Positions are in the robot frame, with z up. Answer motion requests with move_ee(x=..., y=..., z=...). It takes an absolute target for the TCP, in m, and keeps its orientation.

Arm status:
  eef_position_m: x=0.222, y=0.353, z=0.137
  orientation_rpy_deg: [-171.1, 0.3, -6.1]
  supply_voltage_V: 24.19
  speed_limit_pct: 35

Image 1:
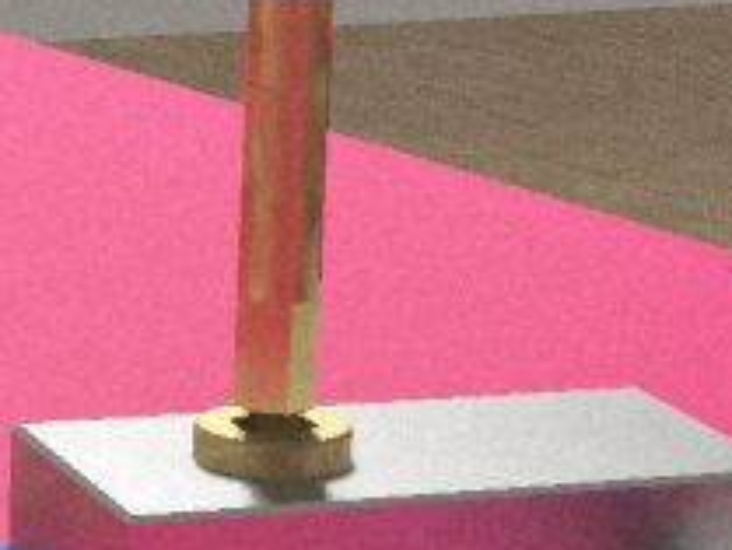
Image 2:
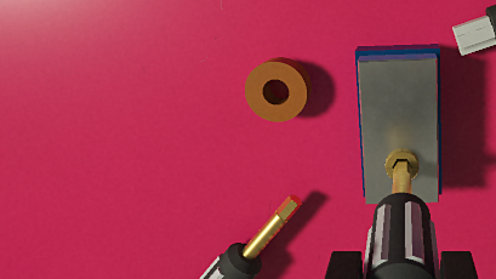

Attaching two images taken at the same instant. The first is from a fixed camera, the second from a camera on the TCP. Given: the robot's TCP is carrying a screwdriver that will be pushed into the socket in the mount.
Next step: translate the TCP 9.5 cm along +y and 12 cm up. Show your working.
Now at x=0.222, y=0.353, z=0.137
Move by x=0.000, y=0.095, z=0.120
x: 0.222 + 0.000 = 0.222
y: 0.353 + 0.095 = 0.448
z: 0.137 + 0.120 = 0.257
Answer: move_ee(x=0.222, y=0.448, z=0.257)
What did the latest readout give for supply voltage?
24.19 V
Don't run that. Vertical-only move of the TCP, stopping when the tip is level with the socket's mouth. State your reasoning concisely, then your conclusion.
Now at x=0.222, y=0.353, z=0.137
Move by x=0.000, y=0.000, z=-0.001
x: 0.222 + 0.000 = 0.222
y: 0.353 + 0.000 = 0.353
z: 0.137 - 0.001 = 0.136
Answer: move_ee(x=0.222, y=0.353, z=0.136)
